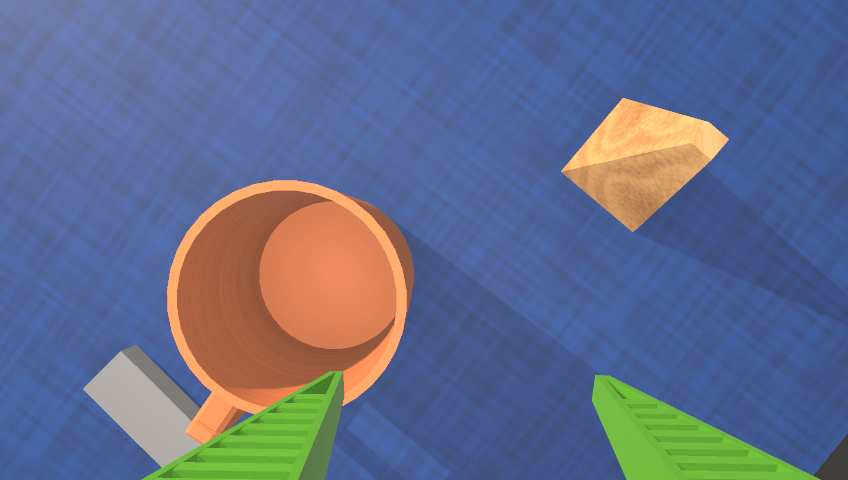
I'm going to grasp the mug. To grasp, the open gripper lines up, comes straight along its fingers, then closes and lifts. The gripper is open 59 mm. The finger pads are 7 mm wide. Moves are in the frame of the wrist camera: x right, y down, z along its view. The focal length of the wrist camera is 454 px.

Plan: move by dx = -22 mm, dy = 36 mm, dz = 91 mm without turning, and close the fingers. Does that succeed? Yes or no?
No

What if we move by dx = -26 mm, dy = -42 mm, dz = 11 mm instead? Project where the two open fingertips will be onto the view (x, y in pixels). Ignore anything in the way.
(252, 208) and (478, 210)
